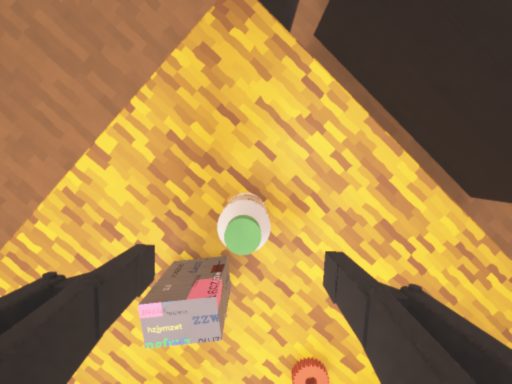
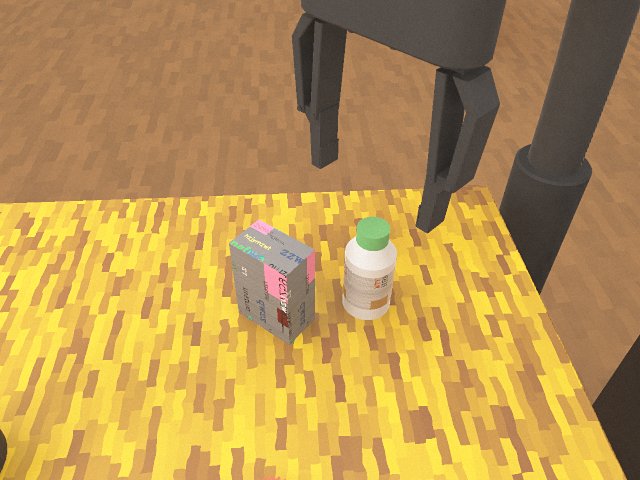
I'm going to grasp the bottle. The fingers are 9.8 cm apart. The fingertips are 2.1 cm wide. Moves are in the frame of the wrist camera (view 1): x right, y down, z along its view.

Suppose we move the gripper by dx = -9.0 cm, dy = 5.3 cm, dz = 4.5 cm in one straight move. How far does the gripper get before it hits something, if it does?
All the way

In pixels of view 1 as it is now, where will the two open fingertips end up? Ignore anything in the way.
[60, 316] and [190, 320]

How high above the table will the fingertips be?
9.7 cm
